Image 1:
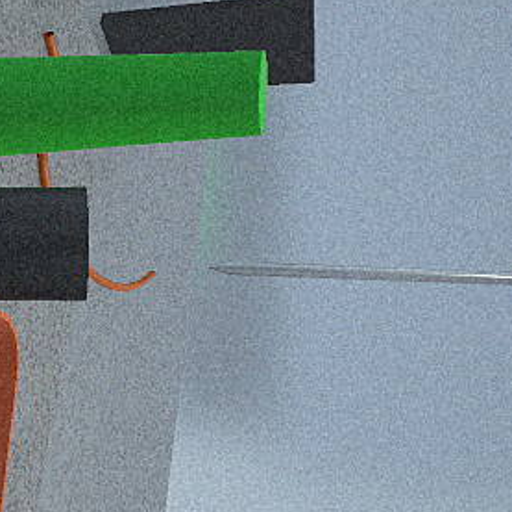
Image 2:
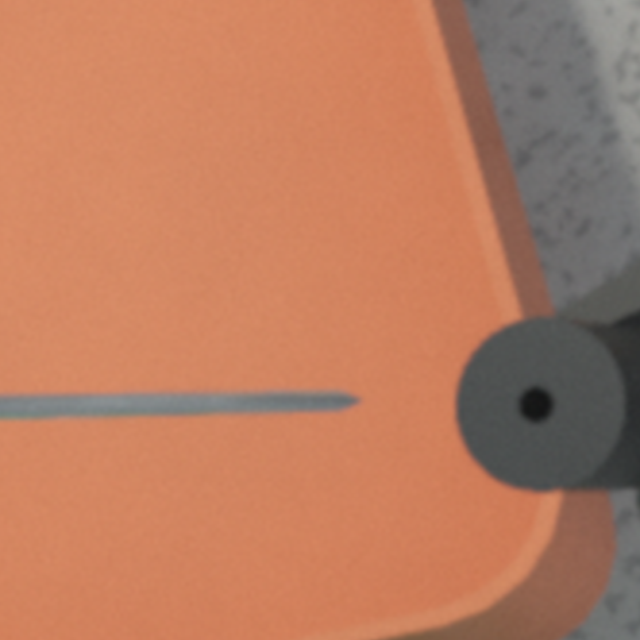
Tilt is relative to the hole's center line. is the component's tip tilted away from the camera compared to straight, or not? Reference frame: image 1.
no

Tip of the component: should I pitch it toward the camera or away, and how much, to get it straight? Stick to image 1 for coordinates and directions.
Away, 8°

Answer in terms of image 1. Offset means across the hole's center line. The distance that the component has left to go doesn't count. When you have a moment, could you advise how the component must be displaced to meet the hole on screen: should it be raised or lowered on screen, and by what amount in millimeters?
Raised, 4 mm

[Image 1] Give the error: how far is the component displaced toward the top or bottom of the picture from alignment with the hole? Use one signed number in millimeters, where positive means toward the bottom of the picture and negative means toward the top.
+4 mm

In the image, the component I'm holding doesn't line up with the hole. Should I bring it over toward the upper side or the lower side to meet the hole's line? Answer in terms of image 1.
upper

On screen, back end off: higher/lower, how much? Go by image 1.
Lower, 2°

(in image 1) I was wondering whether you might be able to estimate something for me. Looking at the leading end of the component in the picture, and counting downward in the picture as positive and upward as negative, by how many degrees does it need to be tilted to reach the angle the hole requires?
+2°

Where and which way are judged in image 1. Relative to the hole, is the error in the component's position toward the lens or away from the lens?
Away from the lens

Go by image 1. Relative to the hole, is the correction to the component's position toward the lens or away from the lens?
Toward the lens
